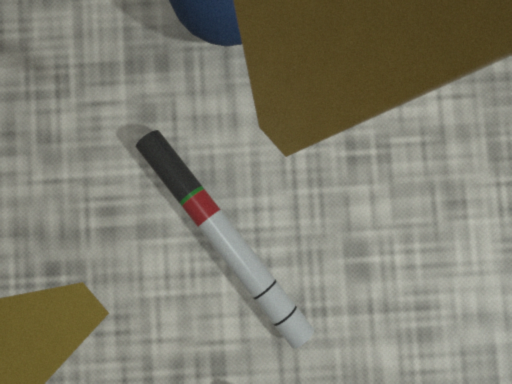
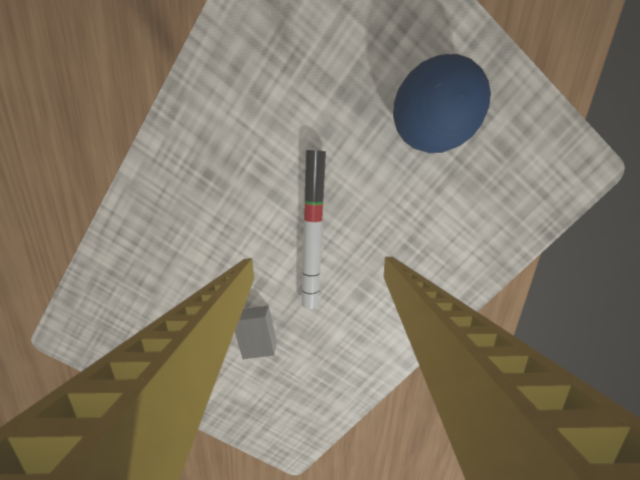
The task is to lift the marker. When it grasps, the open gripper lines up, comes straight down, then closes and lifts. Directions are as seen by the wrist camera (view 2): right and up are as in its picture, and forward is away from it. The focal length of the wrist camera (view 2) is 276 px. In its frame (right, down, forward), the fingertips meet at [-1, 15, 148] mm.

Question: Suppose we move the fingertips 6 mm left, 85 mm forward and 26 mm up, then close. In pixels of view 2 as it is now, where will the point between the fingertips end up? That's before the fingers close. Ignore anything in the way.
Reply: [312, 227]

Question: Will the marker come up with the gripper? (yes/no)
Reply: no

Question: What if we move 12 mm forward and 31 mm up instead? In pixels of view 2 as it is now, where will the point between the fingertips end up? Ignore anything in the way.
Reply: [318, 212]

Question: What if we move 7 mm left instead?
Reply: [306, 267]
